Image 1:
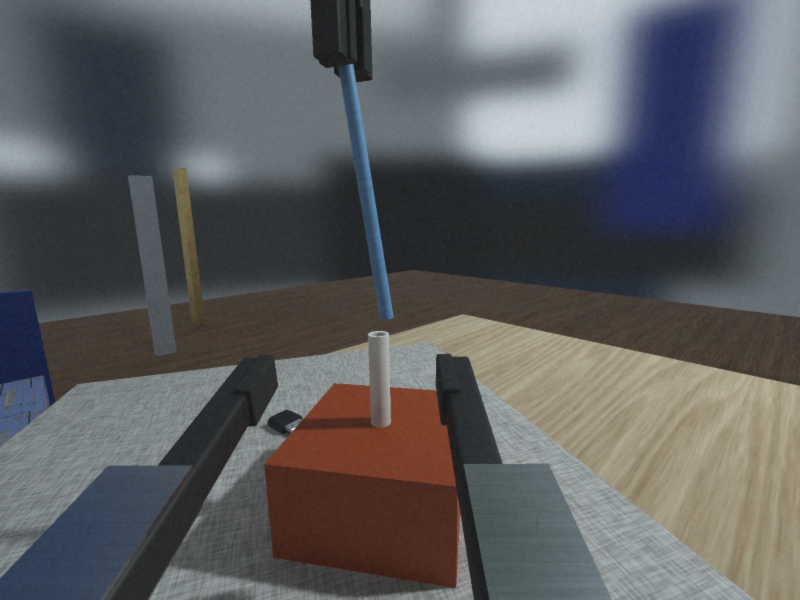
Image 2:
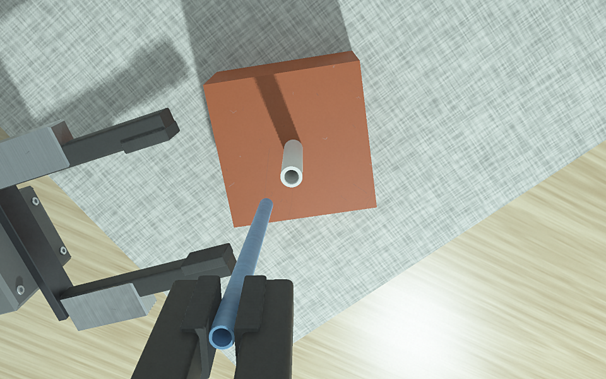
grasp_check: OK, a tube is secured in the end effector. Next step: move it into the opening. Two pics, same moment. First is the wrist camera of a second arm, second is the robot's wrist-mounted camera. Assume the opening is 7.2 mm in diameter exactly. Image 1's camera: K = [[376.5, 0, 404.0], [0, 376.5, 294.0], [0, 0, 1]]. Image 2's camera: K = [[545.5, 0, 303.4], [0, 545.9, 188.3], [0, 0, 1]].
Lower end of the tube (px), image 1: (386, 318)
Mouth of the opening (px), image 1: (378, 334)
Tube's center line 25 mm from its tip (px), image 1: (378, 266)
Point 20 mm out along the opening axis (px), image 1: (377, 296)
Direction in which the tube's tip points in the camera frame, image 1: [0.15, 0.98, 0.16]
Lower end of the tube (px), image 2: (266, 204)
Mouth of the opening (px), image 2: (291, 176)
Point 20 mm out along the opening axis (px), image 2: (290, 190)
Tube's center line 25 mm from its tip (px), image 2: (261, 218)
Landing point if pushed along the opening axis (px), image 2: (267, 195)
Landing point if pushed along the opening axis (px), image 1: (387, 342)
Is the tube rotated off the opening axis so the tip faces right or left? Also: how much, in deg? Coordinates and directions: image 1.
7.7° right
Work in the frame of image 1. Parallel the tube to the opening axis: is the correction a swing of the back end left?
No
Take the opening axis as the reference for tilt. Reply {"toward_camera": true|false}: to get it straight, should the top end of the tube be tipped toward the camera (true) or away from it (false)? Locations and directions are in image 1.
{"toward_camera": true}
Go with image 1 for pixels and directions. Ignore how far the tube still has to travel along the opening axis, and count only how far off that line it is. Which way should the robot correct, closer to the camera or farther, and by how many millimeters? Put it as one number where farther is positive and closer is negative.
+14.9 mm
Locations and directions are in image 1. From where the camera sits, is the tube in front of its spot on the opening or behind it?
in front
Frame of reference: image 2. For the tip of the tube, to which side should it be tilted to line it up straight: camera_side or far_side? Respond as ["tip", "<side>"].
["tip", "camera_side"]
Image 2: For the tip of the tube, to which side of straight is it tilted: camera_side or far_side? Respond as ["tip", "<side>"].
["tip", "far_side"]
